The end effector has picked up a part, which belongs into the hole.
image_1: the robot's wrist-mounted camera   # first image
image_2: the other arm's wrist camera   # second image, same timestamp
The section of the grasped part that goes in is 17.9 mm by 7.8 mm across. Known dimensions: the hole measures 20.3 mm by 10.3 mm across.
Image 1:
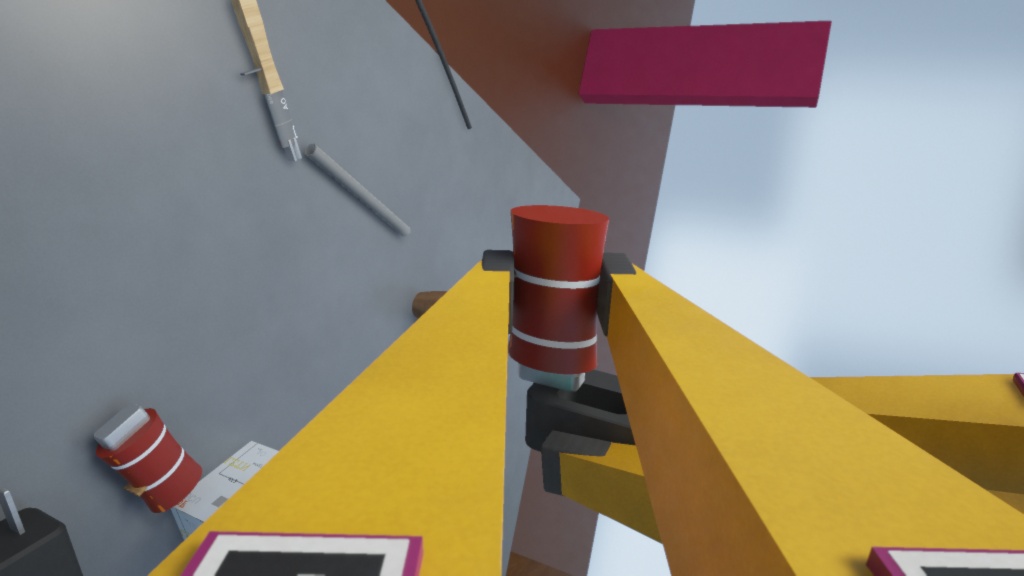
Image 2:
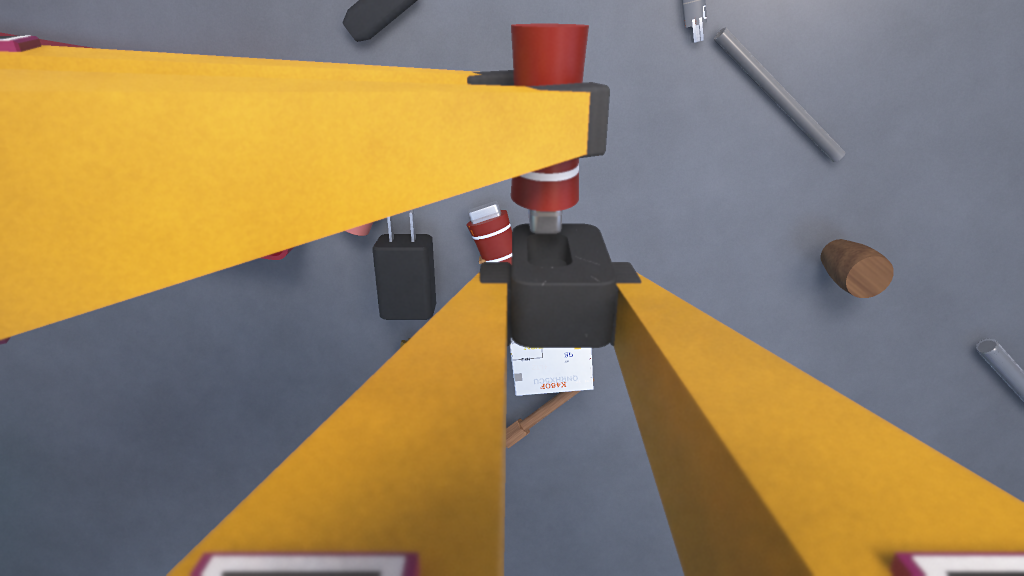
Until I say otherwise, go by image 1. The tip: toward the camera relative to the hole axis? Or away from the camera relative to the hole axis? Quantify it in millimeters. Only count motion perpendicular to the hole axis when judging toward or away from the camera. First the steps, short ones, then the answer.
Image 1: tip at x=550, y=379, hole at x=596, y=397
Image 2: tip at x=543, y=221, hole at x=548, y=249
Let g be the gap along the axis, d the offset away from image 1's camera, and s the offset to the right in image 1
s ≈ -12.6 mm
In image 1 it looks 3.4 mm out along the axis: 0.85 g + 0.53 d + 0.03 s = 3.4
In image 2 it looks -1.4 mm across the axis (right is positive): 0.93 d + 0.38 s = -1.4
Solving: g = 2.2 mm, d = 3.6 mm
So: away, 3.6 mm
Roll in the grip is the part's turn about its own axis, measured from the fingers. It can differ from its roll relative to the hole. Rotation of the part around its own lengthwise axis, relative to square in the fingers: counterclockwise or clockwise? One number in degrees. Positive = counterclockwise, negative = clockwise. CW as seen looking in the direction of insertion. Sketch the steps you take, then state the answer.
Across its tip, its midline runs from x=522, y=372 to x=580, y=386
Square in the fingers, that would run from x=519, y=378 to x=581, y=379
So it's rolled about 25° clockwise
So: -25
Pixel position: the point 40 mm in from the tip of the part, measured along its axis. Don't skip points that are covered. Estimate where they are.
x=557, y=238
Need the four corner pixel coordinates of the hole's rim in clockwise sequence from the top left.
x=567, y=379, x=638, y=397, x=628, y=417, x=553, y=396
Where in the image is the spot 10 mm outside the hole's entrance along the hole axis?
x=599, y=364
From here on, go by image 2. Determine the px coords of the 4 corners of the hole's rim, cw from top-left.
x=526, y=233, x=566, y=233, x=573, y=266, x=527, y=266
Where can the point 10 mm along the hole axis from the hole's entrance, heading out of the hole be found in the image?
x=549, y=209
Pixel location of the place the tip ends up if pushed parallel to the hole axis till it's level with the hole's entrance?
x=543, y=229
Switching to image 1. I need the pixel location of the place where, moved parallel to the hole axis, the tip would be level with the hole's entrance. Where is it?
x=550, y=385
